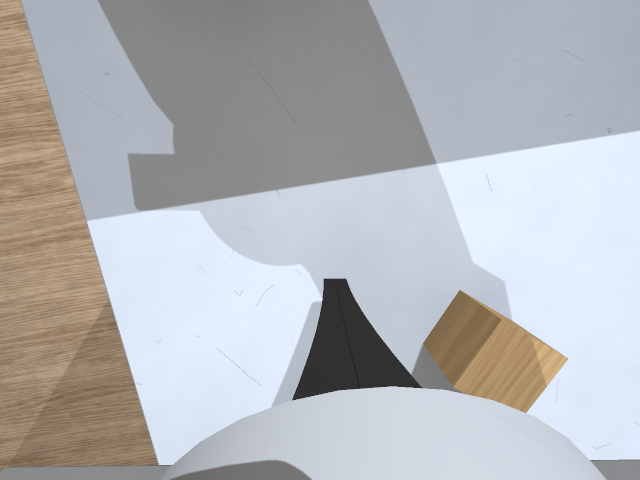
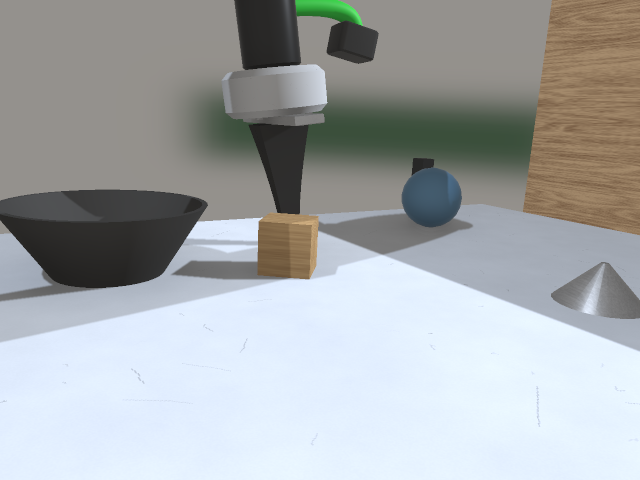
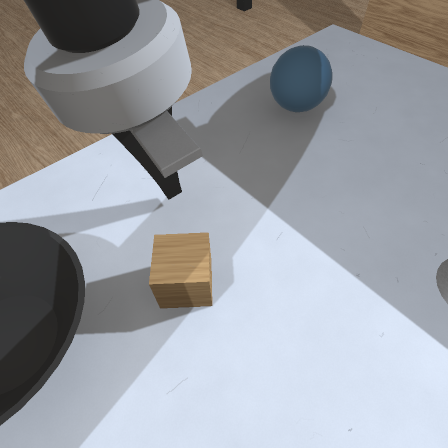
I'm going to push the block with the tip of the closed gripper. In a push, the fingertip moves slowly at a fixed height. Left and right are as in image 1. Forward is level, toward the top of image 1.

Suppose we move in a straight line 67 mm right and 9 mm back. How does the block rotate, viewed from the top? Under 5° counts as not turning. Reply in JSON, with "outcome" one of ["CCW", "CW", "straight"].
{"outcome": "CW"}

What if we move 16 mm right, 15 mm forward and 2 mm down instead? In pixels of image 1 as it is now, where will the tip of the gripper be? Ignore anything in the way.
(369, 257)

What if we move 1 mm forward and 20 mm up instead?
(337, 304)

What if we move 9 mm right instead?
(354, 289)
